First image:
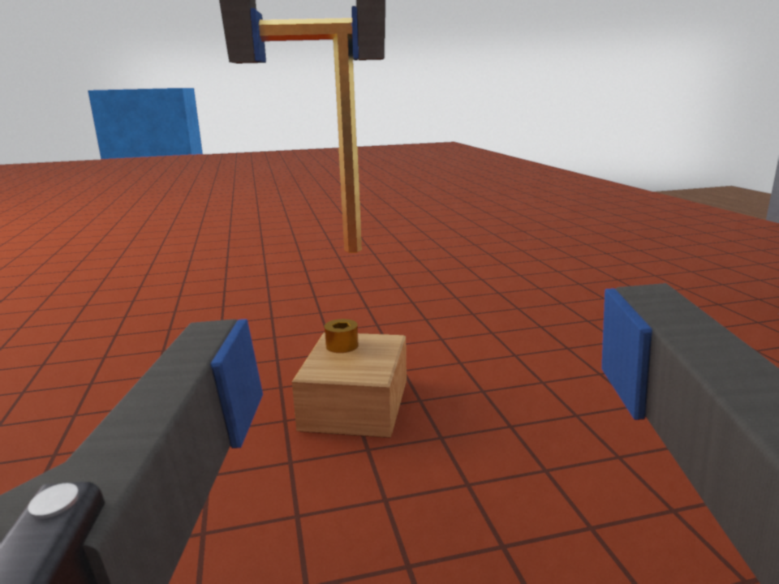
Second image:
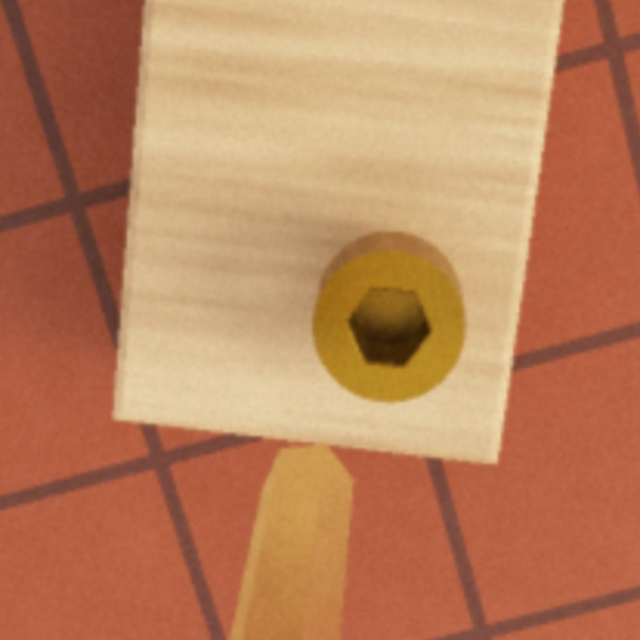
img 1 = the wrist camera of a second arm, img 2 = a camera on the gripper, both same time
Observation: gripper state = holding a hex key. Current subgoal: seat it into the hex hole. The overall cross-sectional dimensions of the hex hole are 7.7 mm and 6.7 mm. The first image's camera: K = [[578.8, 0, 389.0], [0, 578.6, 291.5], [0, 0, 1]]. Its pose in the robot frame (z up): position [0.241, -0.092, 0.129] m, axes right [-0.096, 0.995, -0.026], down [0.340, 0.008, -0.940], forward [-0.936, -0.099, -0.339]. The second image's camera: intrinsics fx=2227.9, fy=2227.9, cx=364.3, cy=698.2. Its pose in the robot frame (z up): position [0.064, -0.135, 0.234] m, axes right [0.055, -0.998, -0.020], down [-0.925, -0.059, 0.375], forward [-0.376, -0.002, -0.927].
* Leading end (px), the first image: [353, 251]
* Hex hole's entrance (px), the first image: [340, 325]
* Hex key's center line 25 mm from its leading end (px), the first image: [350, 190]
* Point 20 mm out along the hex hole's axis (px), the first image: [338, 280]
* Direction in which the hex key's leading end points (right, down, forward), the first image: [0.03, 0.94, 0.34]
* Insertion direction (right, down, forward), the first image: [0.03, 0.94, 0.34]
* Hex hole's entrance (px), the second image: [389, 327]
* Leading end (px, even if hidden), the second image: [308, 482]
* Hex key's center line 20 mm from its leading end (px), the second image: [296, 563]
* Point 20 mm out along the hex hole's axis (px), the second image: [386, 381]
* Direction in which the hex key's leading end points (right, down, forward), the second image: [0.02, -0.38, 0.93]
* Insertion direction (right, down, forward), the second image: [0.02, -0.38, 0.93]
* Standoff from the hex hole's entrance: 30.8 mm
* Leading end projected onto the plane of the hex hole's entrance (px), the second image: [322, 387]
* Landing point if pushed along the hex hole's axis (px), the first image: [356, 320]
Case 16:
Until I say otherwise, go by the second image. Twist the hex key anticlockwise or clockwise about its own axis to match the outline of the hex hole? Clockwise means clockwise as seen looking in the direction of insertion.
Clockwise
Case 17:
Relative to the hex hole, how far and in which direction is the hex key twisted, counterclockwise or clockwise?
It's twisted 12° counterclockwise.
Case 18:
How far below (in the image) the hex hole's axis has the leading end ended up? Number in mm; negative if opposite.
5.6
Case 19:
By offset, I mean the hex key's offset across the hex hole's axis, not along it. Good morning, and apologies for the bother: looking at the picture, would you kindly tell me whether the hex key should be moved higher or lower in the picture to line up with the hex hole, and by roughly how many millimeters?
Higher, by 5.6 mm
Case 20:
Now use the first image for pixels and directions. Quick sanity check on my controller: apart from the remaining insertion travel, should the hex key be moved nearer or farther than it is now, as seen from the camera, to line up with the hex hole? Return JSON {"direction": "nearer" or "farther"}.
{"direction": "nearer"}
